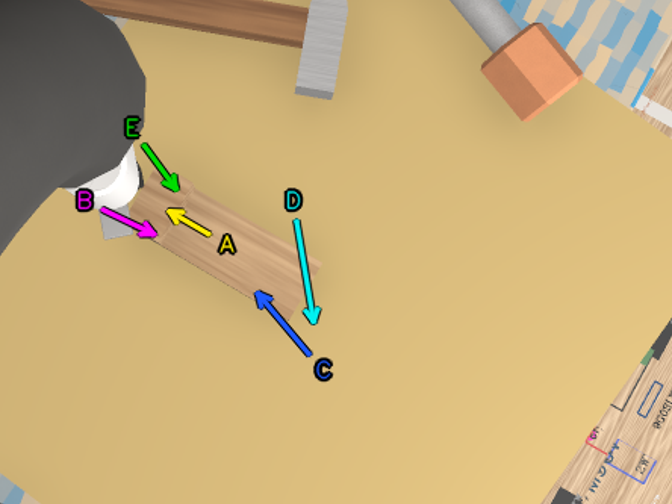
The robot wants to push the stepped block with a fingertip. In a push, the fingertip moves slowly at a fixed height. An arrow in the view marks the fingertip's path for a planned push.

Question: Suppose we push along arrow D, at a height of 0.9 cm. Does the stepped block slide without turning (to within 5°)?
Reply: No
